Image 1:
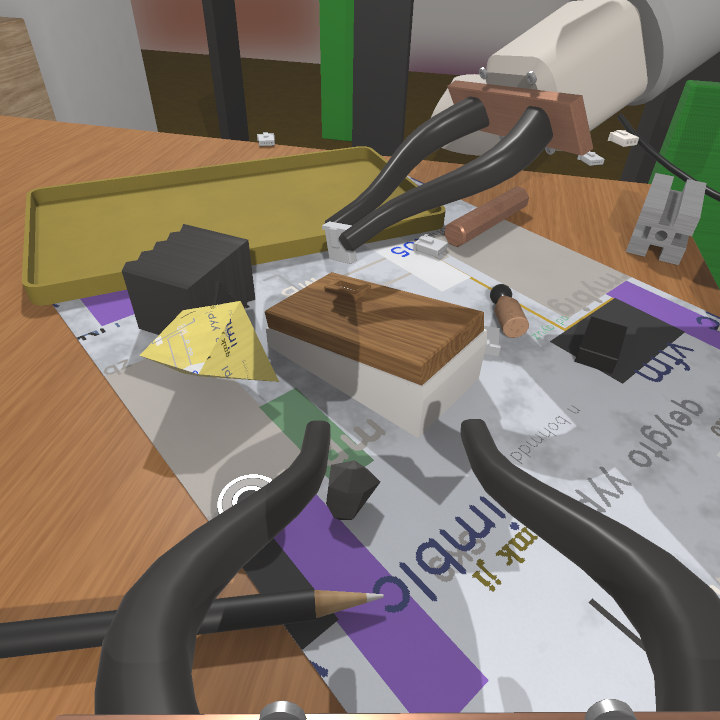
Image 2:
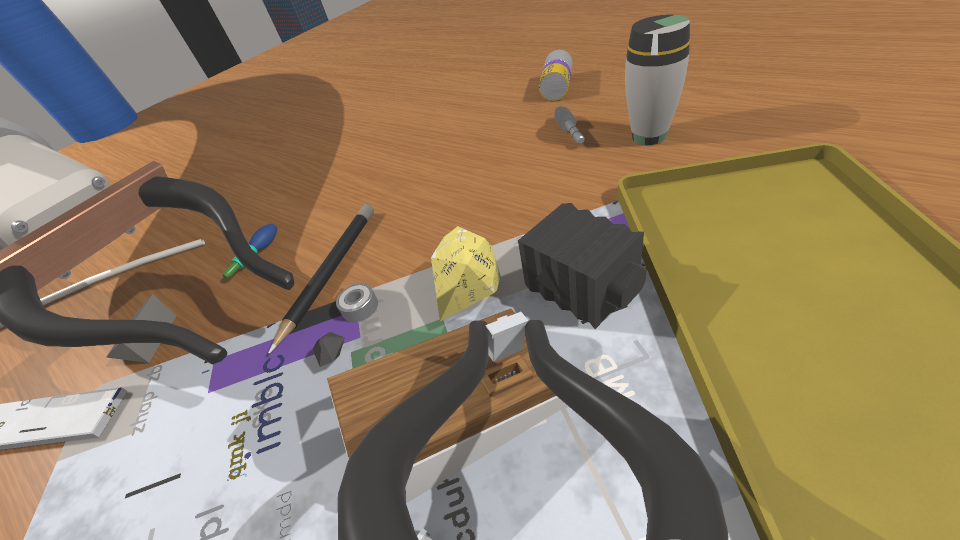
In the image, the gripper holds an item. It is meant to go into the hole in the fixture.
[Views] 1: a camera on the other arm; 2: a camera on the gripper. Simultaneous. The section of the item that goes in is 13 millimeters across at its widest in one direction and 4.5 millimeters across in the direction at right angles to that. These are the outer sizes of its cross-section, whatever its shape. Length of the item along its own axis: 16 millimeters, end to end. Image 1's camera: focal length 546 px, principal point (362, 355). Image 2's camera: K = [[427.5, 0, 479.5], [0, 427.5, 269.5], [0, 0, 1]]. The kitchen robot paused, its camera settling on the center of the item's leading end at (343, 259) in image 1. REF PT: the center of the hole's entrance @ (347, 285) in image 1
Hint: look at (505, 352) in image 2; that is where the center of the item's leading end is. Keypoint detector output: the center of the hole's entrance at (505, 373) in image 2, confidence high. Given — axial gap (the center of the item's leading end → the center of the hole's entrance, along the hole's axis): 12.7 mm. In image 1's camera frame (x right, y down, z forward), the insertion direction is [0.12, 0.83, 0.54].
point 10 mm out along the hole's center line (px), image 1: (344, 265)
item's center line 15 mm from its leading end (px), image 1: (338, 227)
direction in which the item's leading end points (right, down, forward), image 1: [0.12, 0.83, 0.54]
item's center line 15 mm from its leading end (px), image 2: (506, 324)
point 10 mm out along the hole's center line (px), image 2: (506, 356)
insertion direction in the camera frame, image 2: [0.02, 0.77, 0.64]
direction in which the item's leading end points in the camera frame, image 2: [0.02, 0.77, 0.64]
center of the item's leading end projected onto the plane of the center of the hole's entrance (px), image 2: (505, 372)
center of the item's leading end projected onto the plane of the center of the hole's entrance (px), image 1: (346, 285)
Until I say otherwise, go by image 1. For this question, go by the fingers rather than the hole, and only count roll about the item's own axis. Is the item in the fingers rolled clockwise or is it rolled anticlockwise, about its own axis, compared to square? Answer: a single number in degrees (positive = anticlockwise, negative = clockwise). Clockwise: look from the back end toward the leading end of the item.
26.7
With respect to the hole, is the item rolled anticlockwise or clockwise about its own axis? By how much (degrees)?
0.0°
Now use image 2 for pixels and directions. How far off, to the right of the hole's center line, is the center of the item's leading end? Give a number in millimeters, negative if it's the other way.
0
